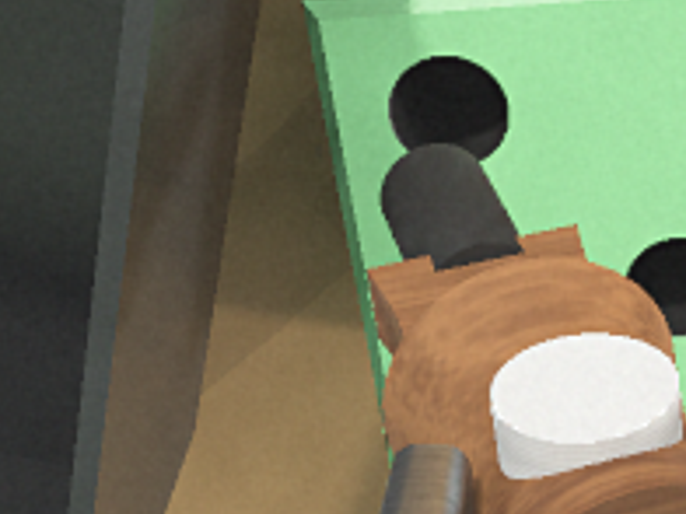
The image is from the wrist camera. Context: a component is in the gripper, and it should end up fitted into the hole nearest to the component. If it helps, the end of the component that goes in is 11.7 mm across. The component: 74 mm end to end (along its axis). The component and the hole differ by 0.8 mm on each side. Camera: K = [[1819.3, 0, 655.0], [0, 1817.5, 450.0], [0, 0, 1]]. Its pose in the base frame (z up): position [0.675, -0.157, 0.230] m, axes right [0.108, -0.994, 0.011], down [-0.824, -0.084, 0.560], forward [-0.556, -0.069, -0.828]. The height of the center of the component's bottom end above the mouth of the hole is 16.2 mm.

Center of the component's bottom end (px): (433, 191)
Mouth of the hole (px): (449, 113)
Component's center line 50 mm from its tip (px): (562, 452)
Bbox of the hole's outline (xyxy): [389, 57, 508, 166]
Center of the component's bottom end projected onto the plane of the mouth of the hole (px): (446, 128)

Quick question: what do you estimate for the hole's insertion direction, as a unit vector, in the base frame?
[0.00, 0.00, -1.00]

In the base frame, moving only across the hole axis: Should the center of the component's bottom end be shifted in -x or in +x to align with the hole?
+x

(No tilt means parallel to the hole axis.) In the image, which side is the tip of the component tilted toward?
Left

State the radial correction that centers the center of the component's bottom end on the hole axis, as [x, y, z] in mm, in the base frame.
[2.0, -0.2, 0.0]

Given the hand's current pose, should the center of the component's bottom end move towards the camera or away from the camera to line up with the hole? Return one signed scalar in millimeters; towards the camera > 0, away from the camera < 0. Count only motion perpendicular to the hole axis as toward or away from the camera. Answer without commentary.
2.0
